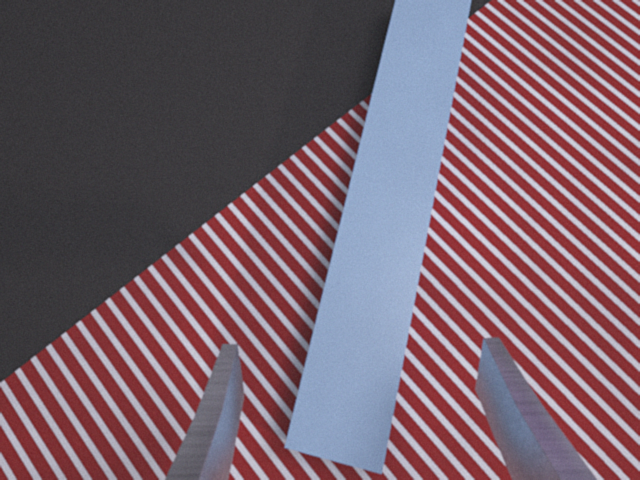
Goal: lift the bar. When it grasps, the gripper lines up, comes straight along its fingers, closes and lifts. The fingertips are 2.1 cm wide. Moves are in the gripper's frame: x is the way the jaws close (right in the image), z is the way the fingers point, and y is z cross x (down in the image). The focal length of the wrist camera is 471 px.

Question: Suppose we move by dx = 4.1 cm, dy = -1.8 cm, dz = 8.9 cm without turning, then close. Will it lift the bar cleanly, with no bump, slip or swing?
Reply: No.
